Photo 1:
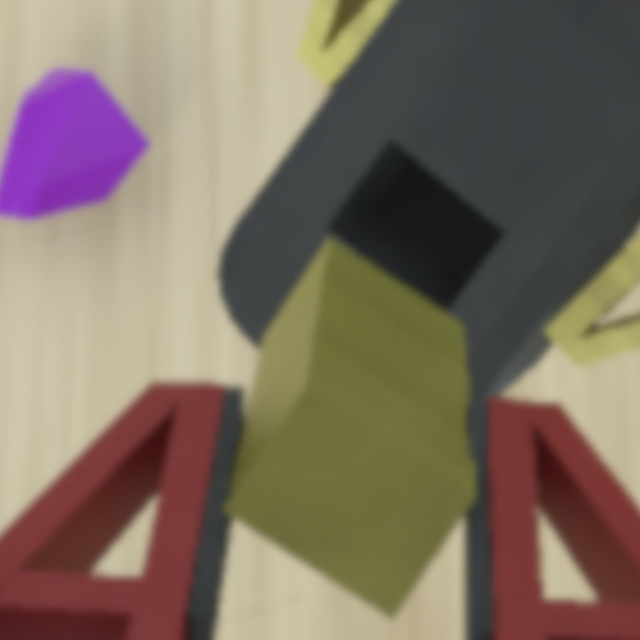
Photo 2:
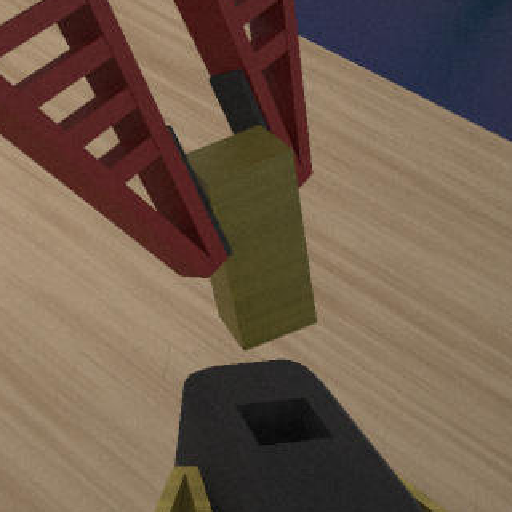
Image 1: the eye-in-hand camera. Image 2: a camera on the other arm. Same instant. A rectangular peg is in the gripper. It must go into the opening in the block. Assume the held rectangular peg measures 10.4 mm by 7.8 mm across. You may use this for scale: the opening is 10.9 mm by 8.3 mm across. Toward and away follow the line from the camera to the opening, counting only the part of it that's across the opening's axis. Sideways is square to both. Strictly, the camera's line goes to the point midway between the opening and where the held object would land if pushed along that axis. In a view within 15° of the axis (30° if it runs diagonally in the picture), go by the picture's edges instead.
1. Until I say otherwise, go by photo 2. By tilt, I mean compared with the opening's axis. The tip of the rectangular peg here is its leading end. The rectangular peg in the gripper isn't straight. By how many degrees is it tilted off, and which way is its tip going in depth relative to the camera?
12.7°, tip away from the camera
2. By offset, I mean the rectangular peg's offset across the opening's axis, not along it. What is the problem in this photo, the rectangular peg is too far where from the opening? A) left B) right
A
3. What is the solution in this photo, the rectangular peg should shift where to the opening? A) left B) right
B
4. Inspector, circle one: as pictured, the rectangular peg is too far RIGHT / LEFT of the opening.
Left
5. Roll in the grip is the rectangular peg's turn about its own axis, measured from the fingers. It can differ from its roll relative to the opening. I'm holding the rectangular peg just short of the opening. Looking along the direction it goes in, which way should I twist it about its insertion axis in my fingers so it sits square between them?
Counterclockwise
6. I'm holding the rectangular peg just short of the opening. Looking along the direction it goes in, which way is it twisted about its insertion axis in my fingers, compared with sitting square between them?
Clockwise
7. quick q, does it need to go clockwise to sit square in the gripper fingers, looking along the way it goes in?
no
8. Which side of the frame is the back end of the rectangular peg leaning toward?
Left
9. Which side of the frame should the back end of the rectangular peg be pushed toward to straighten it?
Right
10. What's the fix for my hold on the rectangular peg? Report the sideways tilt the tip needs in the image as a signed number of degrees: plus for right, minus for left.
-13.6°
